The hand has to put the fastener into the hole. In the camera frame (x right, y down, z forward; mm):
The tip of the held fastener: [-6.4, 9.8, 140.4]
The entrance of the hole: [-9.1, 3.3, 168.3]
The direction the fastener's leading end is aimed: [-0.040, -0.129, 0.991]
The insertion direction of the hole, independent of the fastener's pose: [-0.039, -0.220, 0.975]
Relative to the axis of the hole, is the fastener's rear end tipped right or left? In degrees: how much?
0°
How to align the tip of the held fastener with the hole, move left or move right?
Left
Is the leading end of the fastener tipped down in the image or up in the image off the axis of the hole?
Down
